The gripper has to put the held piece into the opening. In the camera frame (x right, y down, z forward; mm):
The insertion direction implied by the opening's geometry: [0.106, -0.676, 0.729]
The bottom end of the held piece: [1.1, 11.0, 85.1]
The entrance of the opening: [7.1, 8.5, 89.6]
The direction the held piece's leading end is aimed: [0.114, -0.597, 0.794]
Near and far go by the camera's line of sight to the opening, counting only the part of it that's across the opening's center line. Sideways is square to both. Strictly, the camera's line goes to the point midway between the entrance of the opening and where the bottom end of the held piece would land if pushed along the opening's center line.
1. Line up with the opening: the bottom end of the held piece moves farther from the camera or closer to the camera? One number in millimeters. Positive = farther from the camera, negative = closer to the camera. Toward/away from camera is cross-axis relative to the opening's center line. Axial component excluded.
1
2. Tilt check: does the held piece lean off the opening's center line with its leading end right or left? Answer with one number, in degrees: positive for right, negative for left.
1
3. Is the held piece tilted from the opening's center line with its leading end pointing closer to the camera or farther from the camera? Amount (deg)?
Farther, 6 deg
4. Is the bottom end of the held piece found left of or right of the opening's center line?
Left
